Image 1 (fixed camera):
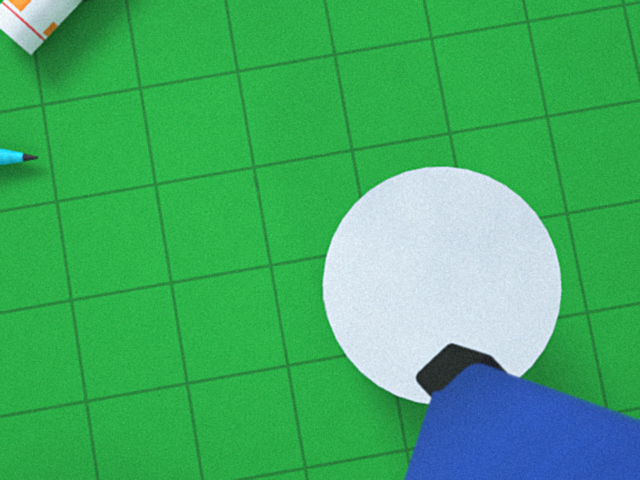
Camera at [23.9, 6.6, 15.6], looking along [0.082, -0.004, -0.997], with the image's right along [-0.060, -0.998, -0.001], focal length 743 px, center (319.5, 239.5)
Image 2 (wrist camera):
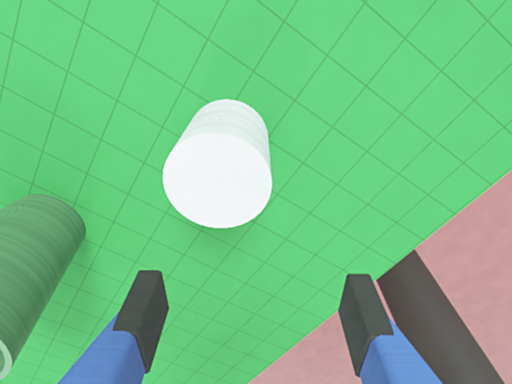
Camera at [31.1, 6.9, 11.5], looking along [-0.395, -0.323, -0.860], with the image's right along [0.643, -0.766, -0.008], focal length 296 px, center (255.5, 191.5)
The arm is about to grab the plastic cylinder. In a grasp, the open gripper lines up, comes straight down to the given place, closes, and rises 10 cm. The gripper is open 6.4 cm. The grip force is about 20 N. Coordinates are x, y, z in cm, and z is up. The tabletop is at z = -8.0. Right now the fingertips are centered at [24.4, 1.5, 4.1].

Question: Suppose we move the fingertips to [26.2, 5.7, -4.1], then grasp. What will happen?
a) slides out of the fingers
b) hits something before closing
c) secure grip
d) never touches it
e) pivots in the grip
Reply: a

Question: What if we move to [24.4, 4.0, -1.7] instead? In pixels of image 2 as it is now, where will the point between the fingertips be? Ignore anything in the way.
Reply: [216, 177]

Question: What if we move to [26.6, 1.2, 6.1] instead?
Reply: [310, 312]

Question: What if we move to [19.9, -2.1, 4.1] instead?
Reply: [251, 376]

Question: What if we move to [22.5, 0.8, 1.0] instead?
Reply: [239, 267]
